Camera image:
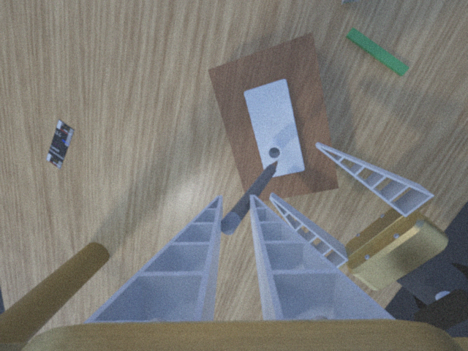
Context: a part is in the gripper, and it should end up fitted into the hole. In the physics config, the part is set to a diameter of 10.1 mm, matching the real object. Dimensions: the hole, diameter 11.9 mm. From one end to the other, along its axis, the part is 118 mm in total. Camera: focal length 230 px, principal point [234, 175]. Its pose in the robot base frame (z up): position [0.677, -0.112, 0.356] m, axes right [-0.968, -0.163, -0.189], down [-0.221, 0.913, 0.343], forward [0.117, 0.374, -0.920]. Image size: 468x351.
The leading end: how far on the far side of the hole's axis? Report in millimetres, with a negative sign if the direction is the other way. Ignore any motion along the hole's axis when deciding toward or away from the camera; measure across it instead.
4.3

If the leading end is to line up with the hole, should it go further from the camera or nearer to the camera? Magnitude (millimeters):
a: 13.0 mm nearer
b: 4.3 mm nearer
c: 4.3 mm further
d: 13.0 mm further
b

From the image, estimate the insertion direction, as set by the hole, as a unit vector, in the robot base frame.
[0.00, 0.00, -1.00]

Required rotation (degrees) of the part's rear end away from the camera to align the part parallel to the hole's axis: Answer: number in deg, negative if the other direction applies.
-5.0

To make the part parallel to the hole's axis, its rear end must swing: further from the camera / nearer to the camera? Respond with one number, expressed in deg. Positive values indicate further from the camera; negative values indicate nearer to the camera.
-5.0

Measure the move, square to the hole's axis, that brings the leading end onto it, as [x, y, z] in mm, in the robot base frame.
[5.0, -3.5, 0.0]

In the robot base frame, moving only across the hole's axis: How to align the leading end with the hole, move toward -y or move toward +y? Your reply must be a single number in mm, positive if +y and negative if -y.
-3.5

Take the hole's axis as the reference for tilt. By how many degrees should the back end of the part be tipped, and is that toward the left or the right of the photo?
13.6°, toward the right.

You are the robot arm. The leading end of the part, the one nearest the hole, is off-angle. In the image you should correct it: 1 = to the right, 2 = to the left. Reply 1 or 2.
2

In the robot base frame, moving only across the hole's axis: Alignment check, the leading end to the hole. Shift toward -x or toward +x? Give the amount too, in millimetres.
5.0 mm +x

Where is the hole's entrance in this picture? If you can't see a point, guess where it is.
[274, 152]

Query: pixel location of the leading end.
[278, 160]

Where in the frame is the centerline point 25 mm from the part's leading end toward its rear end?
[271, 169]

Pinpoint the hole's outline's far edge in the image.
[273, 158]

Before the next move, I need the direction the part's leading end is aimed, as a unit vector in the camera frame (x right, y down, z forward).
[0.42, -0.39, 0.82]

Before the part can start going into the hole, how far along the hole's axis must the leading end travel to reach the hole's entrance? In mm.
Hard to tell when looking along the axis: probably 1 to 26 mm. A look from the side would settle it.

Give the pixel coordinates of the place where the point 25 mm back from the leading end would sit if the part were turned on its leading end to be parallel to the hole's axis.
[277, 168]

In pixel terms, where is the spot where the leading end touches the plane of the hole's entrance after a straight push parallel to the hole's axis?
[278, 157]

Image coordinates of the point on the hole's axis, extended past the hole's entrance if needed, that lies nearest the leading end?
[273, 155]
